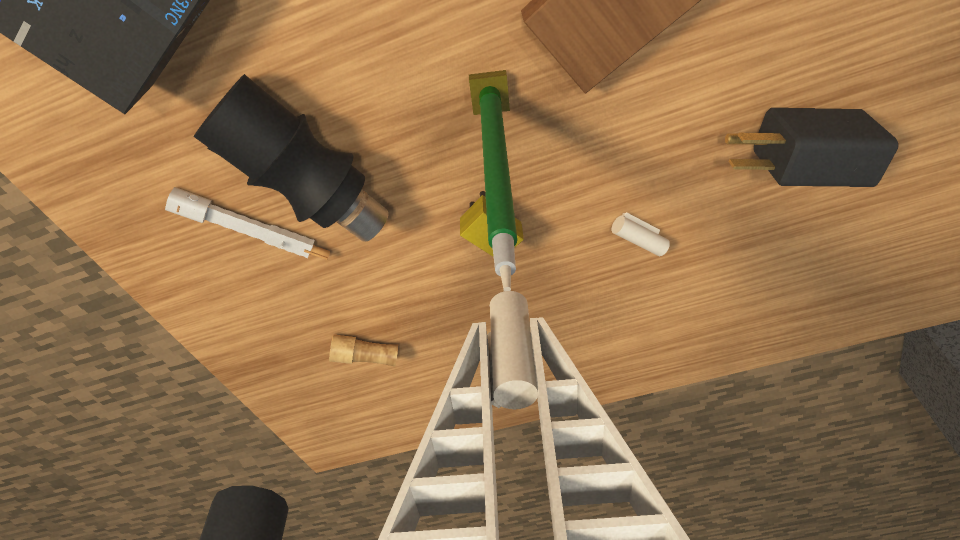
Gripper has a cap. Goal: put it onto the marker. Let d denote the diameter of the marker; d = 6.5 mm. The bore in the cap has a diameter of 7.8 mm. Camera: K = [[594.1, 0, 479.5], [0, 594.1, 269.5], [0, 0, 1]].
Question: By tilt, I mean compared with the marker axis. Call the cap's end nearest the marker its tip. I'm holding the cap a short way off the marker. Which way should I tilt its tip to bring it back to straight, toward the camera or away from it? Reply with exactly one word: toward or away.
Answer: toward
